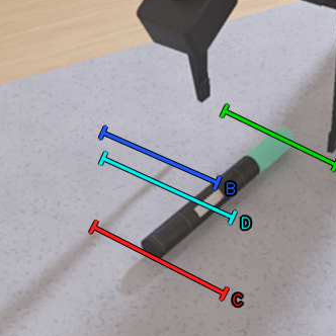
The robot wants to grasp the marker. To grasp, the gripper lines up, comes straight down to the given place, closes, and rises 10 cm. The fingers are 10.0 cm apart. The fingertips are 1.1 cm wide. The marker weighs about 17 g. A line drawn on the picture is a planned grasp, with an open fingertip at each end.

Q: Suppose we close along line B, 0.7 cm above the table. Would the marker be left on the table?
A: Yes
